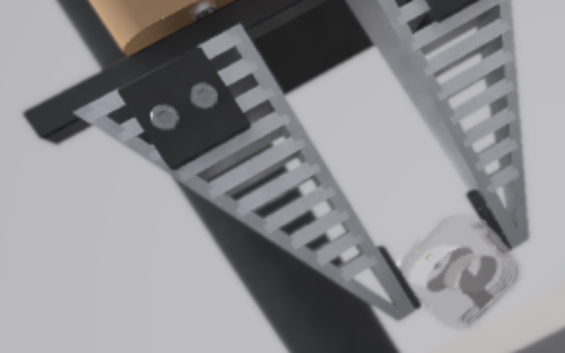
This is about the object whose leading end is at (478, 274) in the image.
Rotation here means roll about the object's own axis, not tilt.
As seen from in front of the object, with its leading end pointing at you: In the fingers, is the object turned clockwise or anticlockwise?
anticlockwise
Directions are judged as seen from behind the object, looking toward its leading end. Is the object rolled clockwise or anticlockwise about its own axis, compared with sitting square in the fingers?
clockwise
